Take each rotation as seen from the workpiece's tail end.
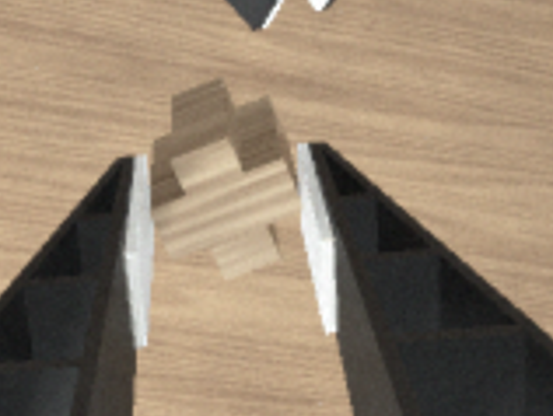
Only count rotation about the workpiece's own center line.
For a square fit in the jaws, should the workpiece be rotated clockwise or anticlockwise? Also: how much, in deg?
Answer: Clockwise, 18 degrees

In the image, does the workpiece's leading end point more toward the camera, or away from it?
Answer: Away
